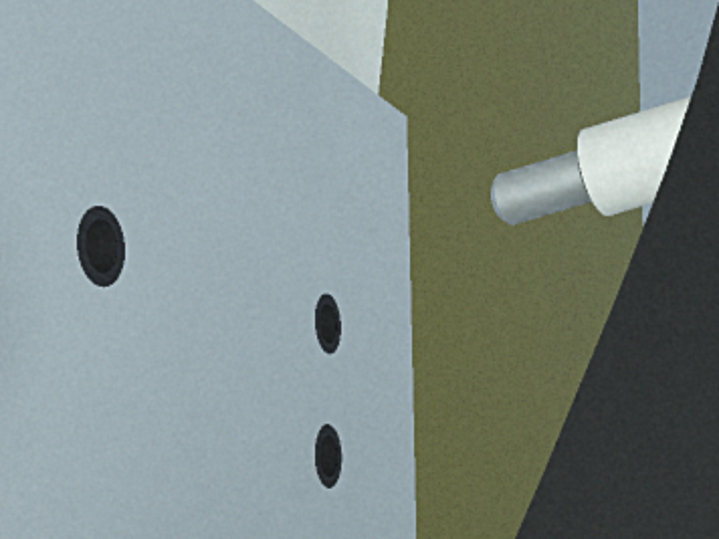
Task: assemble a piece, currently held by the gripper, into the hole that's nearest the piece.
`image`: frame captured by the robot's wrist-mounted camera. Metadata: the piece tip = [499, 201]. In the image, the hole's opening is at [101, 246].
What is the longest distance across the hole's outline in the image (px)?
54 px
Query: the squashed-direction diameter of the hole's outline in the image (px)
31 px
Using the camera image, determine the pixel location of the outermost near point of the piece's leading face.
[492, 202]
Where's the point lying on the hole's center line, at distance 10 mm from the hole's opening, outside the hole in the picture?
[189, 233]
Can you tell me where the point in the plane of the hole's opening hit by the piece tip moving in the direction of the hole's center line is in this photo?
[90, 260]
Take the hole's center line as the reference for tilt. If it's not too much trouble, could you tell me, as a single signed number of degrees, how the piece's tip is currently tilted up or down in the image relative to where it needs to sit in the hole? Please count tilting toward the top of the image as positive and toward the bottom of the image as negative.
-8°
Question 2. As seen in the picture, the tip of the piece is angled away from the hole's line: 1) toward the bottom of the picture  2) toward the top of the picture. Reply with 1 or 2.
1
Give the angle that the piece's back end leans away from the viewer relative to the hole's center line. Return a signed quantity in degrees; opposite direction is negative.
-5
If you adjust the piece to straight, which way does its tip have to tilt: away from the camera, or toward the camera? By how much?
Toward the camera, 5 degrees
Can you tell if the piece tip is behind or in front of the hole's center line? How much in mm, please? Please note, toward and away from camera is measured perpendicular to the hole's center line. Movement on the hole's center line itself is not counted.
in front, 2.2 mm
